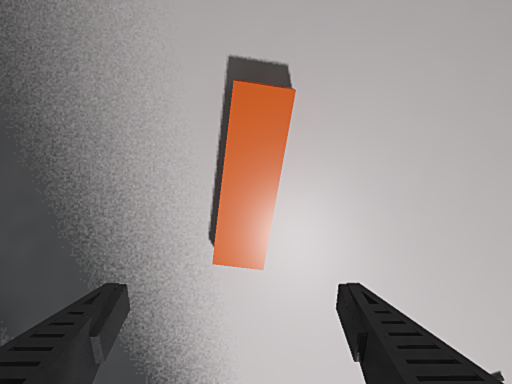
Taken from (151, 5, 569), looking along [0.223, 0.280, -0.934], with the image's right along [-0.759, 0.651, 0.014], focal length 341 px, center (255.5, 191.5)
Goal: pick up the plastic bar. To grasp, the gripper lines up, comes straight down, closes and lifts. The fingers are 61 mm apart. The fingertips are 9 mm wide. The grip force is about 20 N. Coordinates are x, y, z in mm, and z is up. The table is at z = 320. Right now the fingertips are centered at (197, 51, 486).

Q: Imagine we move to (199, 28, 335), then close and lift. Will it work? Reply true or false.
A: false

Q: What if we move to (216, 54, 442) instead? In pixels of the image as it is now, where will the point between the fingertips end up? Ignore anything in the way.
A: (210, 258)

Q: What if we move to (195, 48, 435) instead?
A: (239, 213)

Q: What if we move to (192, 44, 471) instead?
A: (233, 245)

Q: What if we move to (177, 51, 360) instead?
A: (266, 149)

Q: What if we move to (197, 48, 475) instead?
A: (229, 268)

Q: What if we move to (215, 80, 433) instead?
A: (252, 282)

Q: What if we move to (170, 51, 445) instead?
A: (290, 190)

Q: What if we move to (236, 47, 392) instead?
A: (187, 223)
